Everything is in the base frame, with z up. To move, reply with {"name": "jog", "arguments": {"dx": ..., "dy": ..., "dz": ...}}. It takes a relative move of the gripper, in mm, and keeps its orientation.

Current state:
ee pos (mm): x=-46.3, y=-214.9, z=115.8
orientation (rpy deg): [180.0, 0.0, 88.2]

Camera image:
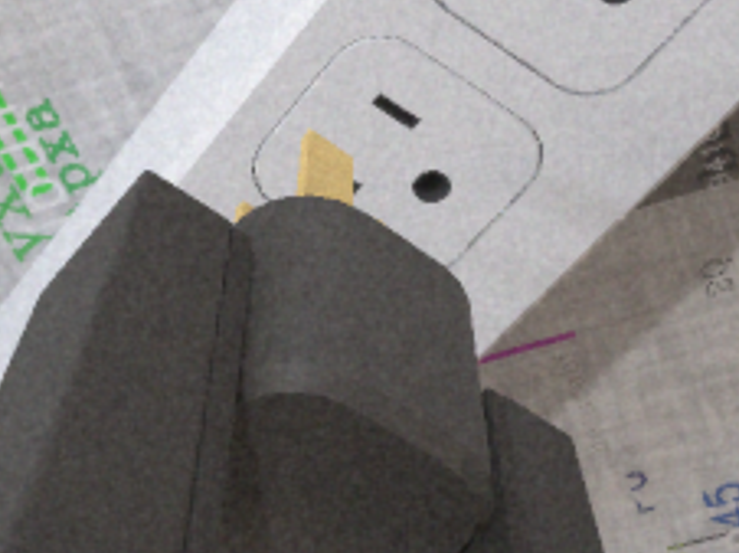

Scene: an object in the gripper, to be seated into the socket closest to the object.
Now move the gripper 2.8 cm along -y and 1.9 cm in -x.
{"name": "jog", "arguments": {"dx": -19.0, "dy": -28.0, "dz": 0.0}}

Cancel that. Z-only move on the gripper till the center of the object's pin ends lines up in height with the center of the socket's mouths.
{"name": "jog", "arguments": {"dx": 0.0, "dy": 0.0, "dz": -17.4}}
